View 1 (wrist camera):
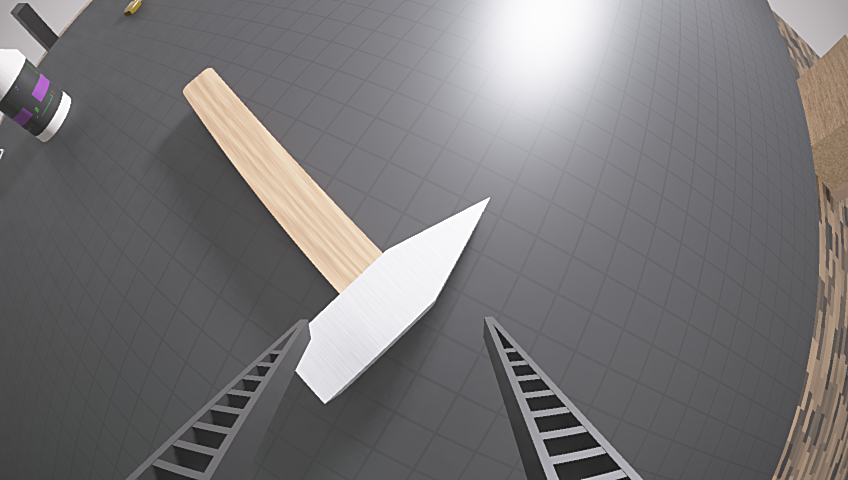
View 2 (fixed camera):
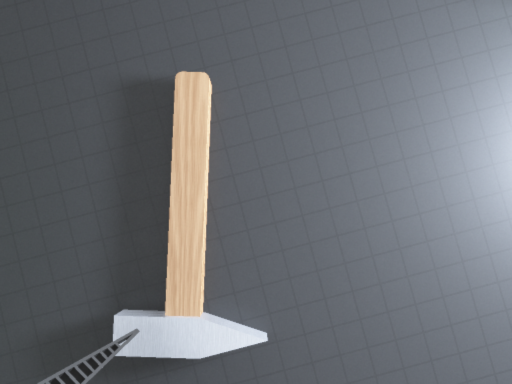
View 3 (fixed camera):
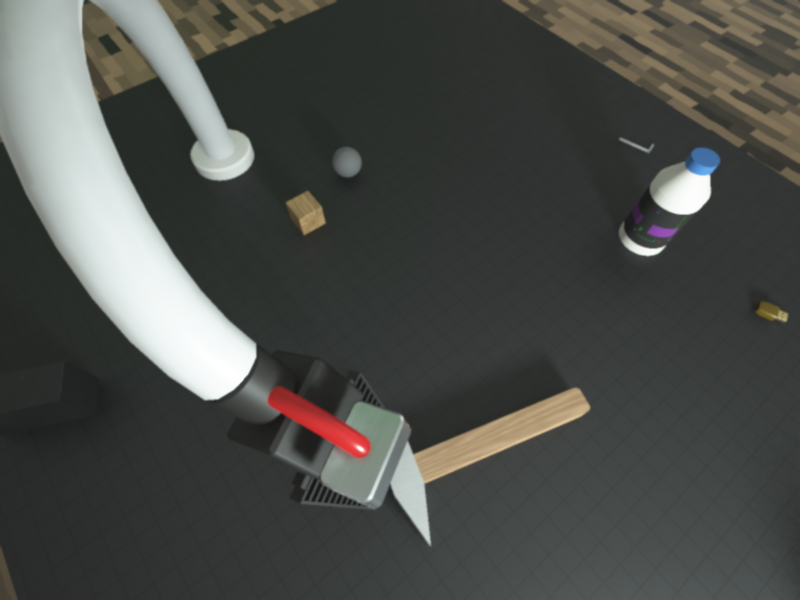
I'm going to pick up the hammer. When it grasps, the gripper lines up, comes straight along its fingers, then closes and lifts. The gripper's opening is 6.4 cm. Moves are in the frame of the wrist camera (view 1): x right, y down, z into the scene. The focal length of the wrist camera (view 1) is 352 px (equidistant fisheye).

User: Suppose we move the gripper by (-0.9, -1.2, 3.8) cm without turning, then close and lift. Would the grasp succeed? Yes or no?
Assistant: No
